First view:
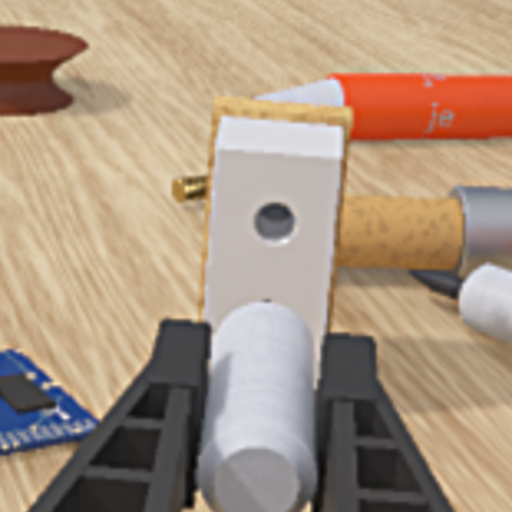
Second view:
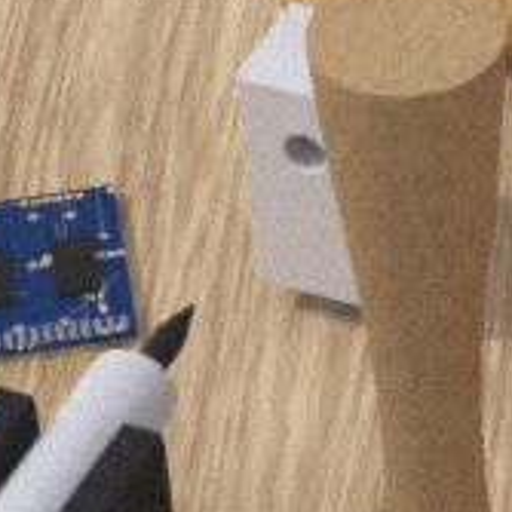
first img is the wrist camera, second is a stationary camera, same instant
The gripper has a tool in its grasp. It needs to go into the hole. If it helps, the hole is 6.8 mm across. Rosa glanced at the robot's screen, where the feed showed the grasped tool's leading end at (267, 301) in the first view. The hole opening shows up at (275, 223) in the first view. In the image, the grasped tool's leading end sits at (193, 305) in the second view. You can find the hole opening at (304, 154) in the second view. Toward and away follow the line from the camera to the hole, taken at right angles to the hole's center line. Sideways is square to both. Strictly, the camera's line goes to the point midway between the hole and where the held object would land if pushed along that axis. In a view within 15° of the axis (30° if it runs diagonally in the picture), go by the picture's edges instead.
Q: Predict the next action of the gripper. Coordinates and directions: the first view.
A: It's lined up and straight, so push it straight in.
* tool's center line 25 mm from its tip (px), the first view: (262, 370)
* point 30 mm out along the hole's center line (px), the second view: (215, 278)
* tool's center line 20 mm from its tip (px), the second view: (129, 394)
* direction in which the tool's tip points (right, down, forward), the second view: [0.39, -0.60, 0.70]
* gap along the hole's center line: 36.4 mm
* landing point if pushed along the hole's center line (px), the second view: (303, 152)
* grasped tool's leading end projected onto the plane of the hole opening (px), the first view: (273, 222)
